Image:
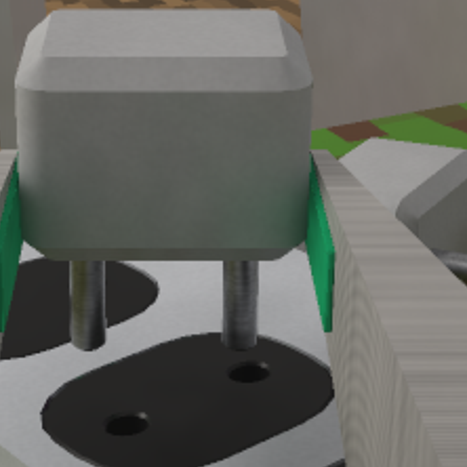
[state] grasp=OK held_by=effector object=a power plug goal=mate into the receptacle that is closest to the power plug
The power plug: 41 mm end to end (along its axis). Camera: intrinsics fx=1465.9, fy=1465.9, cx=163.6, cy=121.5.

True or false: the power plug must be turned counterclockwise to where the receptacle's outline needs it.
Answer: True
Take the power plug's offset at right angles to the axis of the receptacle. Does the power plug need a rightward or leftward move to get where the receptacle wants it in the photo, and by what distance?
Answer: Rightward, 2.6 mm
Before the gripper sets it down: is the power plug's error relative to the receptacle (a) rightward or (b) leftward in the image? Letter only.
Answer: b
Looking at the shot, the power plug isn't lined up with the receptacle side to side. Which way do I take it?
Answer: Right
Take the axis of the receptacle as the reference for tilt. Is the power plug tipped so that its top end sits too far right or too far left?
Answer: right
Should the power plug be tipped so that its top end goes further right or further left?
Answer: left
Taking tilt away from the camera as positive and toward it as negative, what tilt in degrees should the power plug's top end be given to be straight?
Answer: +3°
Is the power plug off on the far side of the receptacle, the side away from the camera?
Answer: Yes
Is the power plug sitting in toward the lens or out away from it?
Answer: out
